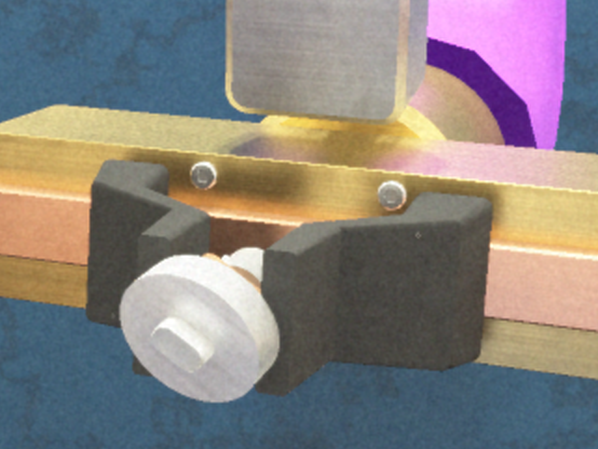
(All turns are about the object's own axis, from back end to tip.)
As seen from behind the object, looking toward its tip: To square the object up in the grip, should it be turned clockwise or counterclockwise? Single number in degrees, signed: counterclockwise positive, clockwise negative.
-31.7
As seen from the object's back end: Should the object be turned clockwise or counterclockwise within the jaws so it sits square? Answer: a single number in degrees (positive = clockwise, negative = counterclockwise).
31.7
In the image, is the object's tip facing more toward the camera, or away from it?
toward
